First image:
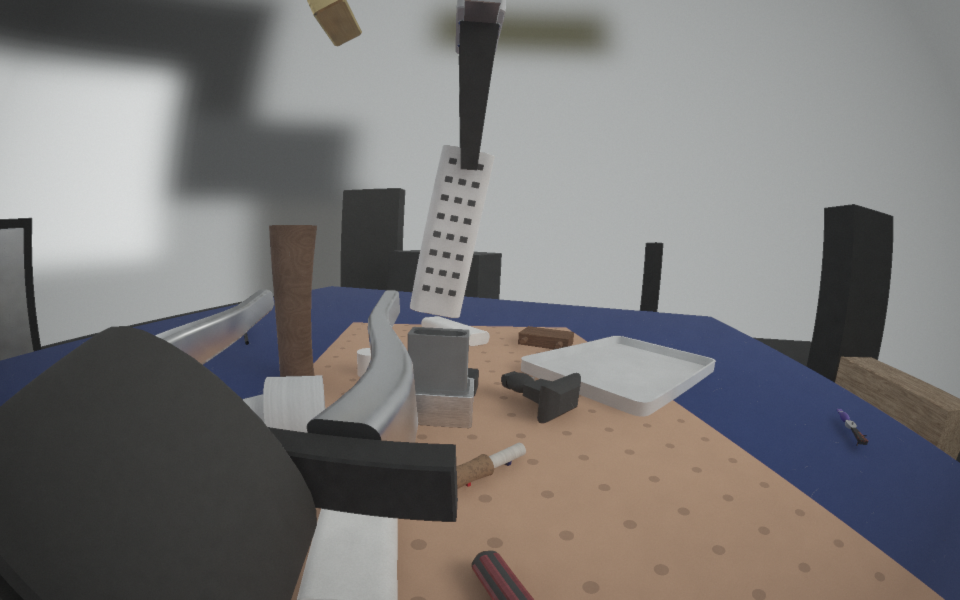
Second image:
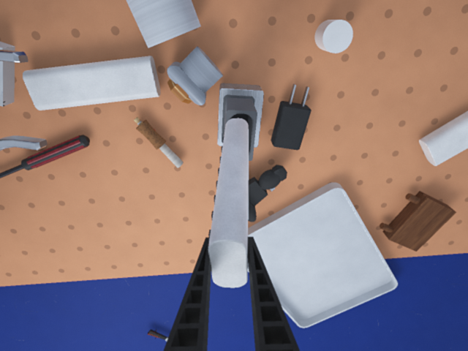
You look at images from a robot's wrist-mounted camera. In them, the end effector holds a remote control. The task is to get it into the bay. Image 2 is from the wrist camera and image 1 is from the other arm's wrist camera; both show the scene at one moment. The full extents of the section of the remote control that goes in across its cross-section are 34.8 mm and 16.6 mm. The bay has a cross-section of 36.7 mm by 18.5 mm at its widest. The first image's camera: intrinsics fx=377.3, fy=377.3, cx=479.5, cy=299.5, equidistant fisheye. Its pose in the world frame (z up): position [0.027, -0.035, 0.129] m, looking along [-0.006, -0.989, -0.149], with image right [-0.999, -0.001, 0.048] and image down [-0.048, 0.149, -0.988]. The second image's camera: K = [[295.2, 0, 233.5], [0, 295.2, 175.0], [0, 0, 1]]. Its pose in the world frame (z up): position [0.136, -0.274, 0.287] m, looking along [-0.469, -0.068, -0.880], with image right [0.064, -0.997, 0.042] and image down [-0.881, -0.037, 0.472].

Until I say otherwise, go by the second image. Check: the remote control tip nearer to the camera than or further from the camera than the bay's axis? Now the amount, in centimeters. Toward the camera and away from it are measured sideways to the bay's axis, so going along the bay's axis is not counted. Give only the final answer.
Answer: nearer, 0.40 cm
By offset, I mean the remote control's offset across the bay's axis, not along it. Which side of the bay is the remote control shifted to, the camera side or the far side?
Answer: The camera side, 4.0 mm.
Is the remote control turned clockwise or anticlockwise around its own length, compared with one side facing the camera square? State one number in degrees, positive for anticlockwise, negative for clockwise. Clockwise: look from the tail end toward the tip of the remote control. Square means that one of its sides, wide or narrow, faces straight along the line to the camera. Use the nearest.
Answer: 5
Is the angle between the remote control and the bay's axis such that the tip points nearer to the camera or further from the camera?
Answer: nearer
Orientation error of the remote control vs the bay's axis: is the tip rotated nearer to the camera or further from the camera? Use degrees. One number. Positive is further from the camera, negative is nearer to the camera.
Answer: -9
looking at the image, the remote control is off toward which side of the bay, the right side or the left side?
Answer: the left side
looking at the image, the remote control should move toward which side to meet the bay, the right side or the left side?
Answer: the right side
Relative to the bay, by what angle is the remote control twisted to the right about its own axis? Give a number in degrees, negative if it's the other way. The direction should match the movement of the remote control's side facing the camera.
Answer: -6
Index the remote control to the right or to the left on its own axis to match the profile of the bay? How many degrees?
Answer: right, 6°
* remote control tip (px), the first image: x=434, y=311
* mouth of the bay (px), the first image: x=439, y=331
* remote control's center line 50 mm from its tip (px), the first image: x=449, y=240
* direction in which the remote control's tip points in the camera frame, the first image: [-0.22, 0.95, 0.22]
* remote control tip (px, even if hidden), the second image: x=237, y=139
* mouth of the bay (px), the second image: x=240, y=136
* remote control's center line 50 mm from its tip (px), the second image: x=234, y=181
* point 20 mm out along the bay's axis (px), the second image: x=241, y=146
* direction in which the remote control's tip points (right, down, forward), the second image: [0.04, -0.61, 0.79]
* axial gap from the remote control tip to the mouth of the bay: 1.51 cm
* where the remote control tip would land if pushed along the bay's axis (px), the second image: x=236, y=132
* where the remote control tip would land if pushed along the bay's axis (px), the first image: x=434, y=332
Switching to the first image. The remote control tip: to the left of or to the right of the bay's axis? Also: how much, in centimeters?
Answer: left, 0.37 cm
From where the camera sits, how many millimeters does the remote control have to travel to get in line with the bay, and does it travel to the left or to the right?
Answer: 3.7 mm, to the right
